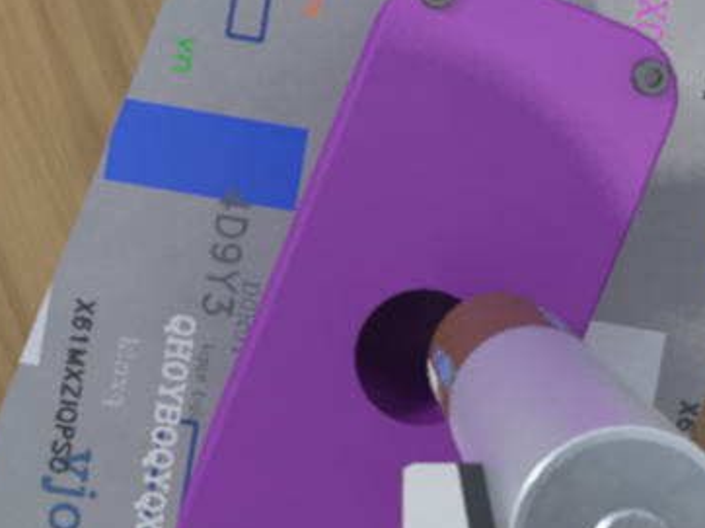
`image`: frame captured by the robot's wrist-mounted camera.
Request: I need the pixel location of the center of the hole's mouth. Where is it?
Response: (423, 357)

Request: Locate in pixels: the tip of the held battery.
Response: (499, 362)

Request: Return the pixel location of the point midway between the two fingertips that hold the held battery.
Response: (584, 481)

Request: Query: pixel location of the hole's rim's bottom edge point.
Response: (423, 426)

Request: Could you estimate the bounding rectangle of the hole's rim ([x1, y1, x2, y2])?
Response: [354, 288, 492, 426]

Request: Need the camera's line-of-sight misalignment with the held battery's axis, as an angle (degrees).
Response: 14.9

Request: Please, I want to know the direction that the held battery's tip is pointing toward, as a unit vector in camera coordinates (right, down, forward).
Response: [-0.01, -0.02, 1.00]

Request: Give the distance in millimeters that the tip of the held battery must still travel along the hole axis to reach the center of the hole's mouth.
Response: Hard to tell when looking along the axis: roughly 0 to 17 mm. A look from the side would settle it.

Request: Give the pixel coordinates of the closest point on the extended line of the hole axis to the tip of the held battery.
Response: (429, 373)

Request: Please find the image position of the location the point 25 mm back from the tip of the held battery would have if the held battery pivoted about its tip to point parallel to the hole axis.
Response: (533, 413)

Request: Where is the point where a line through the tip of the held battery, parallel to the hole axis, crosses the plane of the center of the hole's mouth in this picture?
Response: (489, 346)

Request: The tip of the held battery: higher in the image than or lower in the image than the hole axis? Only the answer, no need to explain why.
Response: higher

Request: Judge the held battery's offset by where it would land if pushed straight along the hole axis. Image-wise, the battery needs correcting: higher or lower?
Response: Lower

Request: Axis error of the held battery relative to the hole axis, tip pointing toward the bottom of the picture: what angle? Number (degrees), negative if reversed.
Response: 0.5

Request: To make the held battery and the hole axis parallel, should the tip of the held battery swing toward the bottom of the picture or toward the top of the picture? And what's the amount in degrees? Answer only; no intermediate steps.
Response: 0.5° up
